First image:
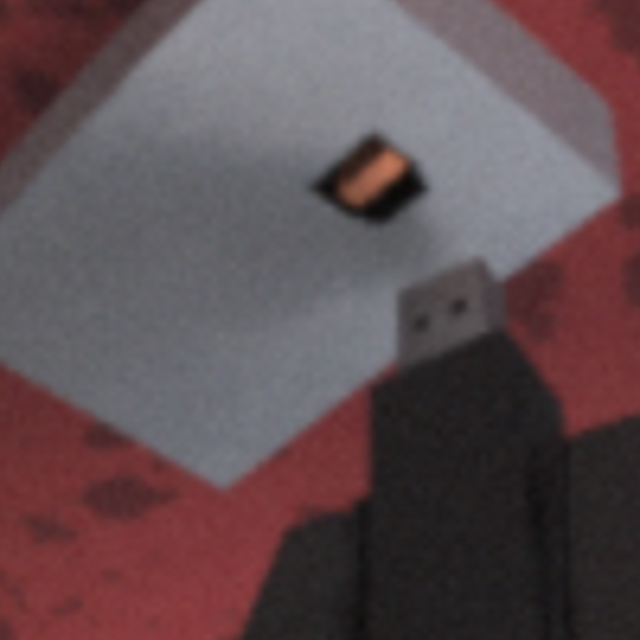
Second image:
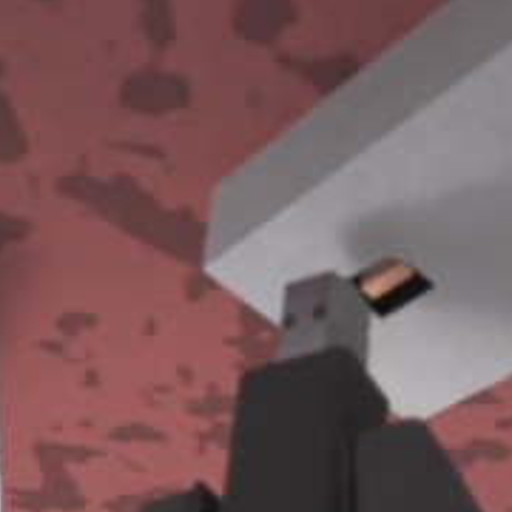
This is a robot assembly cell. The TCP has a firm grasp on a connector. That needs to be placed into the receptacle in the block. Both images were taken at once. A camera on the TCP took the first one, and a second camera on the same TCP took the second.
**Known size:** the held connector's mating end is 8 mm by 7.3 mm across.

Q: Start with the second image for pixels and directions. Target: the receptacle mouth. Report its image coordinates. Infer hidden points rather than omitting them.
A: (387, 285)
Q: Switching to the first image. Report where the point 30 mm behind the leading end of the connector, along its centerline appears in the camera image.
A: (478, 570)
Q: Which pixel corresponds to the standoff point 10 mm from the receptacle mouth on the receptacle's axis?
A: (368, 258)
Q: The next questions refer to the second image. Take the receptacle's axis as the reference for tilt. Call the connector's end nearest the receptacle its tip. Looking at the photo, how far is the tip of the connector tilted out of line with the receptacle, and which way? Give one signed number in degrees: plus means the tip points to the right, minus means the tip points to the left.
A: 2°
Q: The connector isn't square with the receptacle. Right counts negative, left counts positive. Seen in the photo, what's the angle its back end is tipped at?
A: 2°
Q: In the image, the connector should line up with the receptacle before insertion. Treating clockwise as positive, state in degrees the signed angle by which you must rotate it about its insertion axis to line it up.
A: -16°
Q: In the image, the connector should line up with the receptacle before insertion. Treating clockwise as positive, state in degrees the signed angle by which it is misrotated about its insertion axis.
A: +16°
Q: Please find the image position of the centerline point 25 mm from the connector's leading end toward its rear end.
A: (304, 494)
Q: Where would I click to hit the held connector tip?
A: (324, 296)
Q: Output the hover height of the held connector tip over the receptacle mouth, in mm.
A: 8.3 mm
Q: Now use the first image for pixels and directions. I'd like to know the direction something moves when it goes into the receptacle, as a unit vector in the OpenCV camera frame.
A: [-0.03, -0.80, 0.60]
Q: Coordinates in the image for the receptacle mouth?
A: (372, 184)
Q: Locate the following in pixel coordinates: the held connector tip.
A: (458, 300)
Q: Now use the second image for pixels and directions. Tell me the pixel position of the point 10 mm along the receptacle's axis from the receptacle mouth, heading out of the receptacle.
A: (387, 350)
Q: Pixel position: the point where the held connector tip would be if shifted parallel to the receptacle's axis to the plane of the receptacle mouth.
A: (326, 242)
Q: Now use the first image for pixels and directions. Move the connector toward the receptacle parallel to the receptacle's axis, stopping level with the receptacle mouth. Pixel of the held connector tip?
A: (458, 238)
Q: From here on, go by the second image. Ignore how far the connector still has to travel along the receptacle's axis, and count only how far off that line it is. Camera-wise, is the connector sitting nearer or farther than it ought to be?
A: nearer
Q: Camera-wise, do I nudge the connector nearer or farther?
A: farther
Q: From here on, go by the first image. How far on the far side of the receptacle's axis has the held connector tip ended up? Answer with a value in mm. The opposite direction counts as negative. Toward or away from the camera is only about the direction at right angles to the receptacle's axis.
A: +5.9
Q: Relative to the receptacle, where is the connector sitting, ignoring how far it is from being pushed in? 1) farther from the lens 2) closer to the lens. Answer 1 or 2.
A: 1
